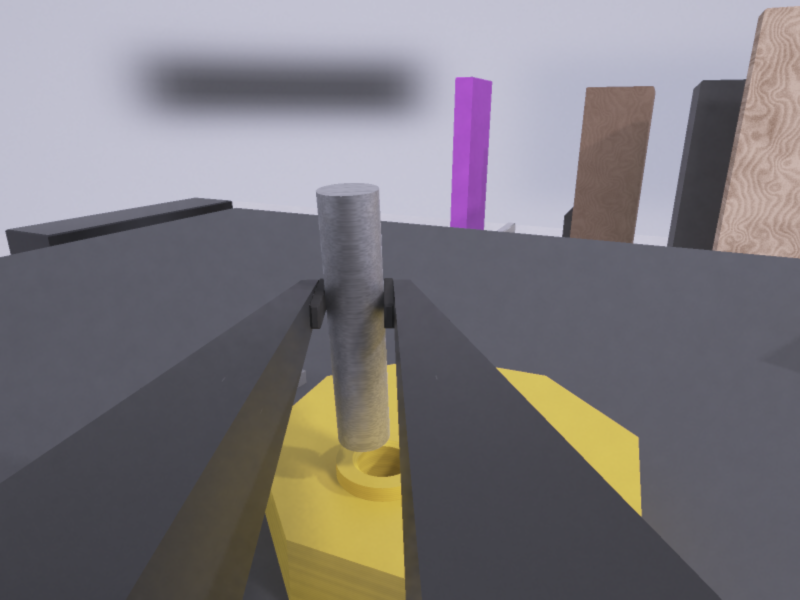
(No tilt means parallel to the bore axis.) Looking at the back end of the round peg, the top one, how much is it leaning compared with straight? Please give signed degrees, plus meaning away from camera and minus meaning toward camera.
-5°
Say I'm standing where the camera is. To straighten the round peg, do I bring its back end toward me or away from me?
Away
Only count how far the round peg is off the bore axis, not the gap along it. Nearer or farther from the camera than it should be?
nearer
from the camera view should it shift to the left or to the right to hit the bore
to the right
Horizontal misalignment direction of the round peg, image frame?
left
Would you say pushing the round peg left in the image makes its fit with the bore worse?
Yes
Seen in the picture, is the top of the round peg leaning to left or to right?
left
